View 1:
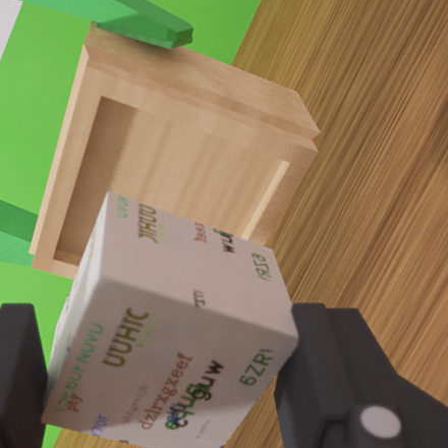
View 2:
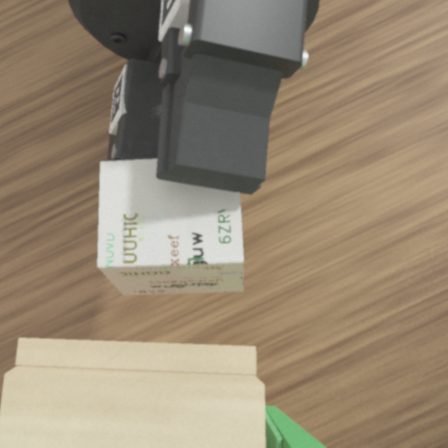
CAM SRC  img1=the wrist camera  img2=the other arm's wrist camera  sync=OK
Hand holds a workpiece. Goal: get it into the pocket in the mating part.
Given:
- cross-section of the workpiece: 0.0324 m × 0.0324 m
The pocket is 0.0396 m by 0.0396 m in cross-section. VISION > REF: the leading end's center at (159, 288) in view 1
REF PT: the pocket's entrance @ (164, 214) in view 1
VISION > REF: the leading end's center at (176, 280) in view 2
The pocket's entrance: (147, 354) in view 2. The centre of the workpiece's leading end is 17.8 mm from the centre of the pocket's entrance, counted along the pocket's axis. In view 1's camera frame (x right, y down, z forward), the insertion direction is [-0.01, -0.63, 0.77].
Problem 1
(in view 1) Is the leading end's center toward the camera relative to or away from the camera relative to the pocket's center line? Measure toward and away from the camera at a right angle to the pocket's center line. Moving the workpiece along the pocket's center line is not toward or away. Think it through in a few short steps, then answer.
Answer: View 1: leading end at (159, 288), pocket at (164, 214)
View 2: leading end at (176, 280), pocket at (147, 354)
Let g be the gap along the axis, d the offset away from view 1's camera, and s the offset to the right in view 1
s ≈ -1.2 mm
In view 1 it looks 14.4 mm out along the axis: 0.51 g + 0.86 d + 0.01 s = 14.4
In view 2 it looks 17.7 mm out along the axis: 1.0 g - 0.03 d - 0.1 s = 17.7
Solving: g = 17.8 mm, d = 6.2 mm
So: away
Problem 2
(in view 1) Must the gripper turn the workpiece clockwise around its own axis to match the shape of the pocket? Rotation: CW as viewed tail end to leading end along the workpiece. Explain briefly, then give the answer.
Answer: Across its leading end, its midline runs from (80, 263) to (233, 311)
Matched to the pocket, that would run from (79, 266) to (234, 309)
So it's rolled about 2° clockwise
So: no
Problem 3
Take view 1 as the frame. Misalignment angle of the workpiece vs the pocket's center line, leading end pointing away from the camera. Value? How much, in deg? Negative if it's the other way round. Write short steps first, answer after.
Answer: If it were straight, the workpiece would be seen about 39° from end-on
It's seen about 36° from end-on
Its tail end leans 39 - 36 = 3° toward the camera, so its leading end points away from the camera
So: 3
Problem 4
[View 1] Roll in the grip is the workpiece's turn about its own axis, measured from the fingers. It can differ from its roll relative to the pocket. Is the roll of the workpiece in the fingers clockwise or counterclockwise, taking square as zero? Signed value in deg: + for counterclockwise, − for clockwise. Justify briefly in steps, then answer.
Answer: Across its leading end, its midline runs from (80, 263) to (233, 311)
Square in the fingers, that would run from (76, 290) to (241, 287)
So it's rolled about 22° clockwise
So: -22
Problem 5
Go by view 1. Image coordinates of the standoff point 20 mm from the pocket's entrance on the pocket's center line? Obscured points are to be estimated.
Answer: (165, 269)
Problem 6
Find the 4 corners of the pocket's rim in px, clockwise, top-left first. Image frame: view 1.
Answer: (101, 95), (290, 163), (211, 304), (52, 259)
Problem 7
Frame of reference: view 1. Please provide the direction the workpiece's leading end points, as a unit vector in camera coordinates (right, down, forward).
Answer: [-0.03, -0.60, 0.80]
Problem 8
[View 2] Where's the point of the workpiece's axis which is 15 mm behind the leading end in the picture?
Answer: (175, 221)
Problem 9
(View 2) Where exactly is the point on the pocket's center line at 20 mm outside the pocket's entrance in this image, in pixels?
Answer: (151, 270)
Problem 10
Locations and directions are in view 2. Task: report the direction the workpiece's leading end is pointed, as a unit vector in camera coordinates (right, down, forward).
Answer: [0.01, 0.93, -0.37]
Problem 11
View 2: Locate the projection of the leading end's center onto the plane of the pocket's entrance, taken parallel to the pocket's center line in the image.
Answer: (173, 356)
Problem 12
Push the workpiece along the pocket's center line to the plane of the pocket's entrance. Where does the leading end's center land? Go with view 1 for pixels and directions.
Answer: (159, 238)
